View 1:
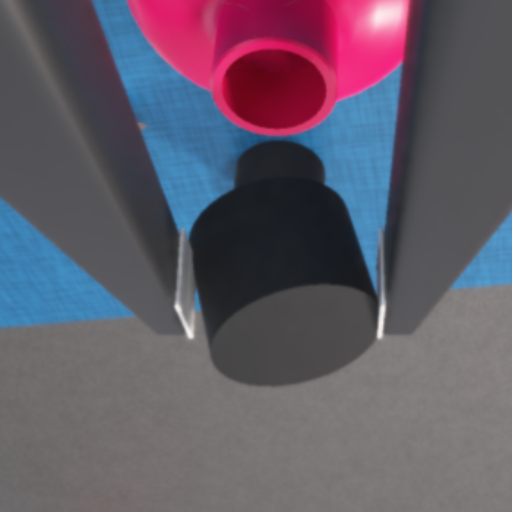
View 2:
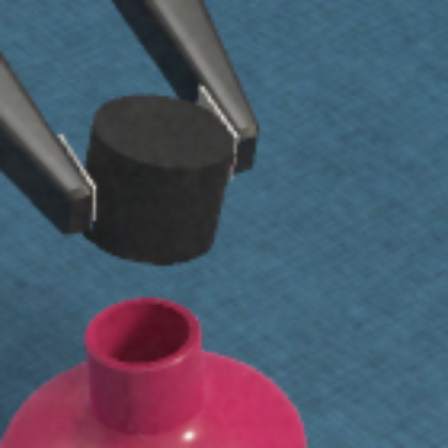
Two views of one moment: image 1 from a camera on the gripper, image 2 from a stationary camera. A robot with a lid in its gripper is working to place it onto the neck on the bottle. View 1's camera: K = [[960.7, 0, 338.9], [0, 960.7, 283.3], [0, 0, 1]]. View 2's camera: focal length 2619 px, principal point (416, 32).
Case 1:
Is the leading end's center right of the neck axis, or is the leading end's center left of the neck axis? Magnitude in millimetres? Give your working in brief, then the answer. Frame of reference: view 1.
Leading end at (269, 232), neck at (274, 90)
Gap along the axis ≈ 34.5 mm
Pushed straight on, it lands at (276, 111)
Its miss has a component of 3.6 px right
Scale that way ≈ 4.69 px/mm
Offset = 3.6 / 4.69 = 0.8 mm
Answer: 0.8 mm right
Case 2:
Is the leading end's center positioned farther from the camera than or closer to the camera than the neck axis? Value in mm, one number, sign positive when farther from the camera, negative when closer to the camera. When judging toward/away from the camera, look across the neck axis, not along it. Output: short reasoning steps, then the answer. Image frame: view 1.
View 1: leading end at (269, 232), neck at (274, 90)
View 2: leading end at (145, 226), neck at (142, 332)
Let g be the gap along the axis, d the offset away from view 1's camera, and s the offset to the right in view 1
s ≈ 0.8 mm
In view 1 it looks 27.1 mm out along the axis: 0.66 g + 0.75 d = 27.1
In view 2 it looks 23.5 mm out along the axis: 0.78 g - 0.6 d + 0.21 s = 23.5
Solving: g = 34.4 mm, d = 5.9 mm
Answer: 5.9
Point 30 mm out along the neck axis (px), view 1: (267, 195)
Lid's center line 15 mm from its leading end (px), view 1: (285, 293)
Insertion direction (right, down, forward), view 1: [0.00, -0.79, 0.61]
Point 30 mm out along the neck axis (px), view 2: (133, 230)
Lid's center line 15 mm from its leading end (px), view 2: (156, 170)
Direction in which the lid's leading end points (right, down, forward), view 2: [-0.21, 0.87, 0.44]
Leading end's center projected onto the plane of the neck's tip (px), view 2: (154, 345)
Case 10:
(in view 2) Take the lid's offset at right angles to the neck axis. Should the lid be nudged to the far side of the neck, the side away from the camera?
Yes
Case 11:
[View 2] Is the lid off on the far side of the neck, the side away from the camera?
No
